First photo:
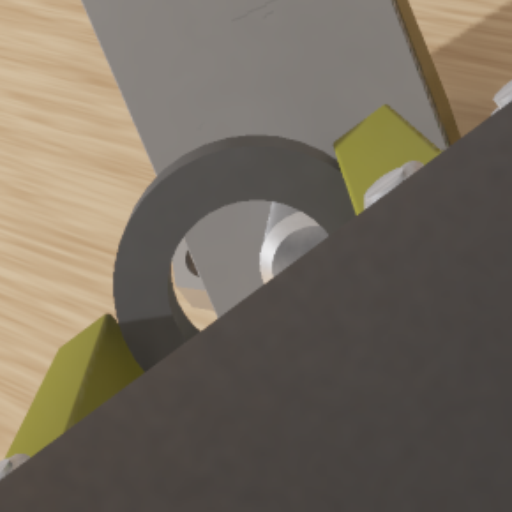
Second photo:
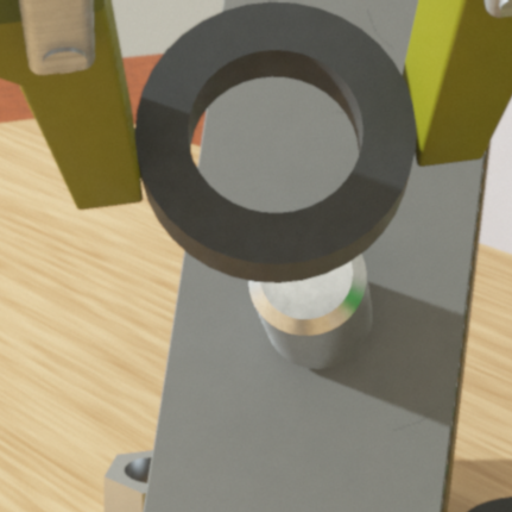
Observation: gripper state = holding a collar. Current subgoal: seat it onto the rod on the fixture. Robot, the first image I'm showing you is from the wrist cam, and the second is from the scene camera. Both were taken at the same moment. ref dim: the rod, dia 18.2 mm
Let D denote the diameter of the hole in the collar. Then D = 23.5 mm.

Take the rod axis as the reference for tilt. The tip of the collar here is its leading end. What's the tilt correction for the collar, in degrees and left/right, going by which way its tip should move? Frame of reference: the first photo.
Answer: 4.3° right

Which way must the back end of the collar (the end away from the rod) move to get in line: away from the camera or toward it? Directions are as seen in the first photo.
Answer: Away from the camera

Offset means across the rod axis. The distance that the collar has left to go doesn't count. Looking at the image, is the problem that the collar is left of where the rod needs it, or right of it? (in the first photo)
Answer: It's left of it.

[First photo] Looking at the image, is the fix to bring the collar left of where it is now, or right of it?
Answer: The fix is to bring it right.

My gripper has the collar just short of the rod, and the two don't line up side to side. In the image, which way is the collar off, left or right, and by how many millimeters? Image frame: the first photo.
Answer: Left, 8.7 mm

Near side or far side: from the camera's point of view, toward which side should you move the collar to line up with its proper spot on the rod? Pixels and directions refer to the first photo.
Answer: Far side

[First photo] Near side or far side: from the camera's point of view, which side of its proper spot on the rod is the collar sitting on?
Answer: Near side

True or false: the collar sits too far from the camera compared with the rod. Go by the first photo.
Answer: False
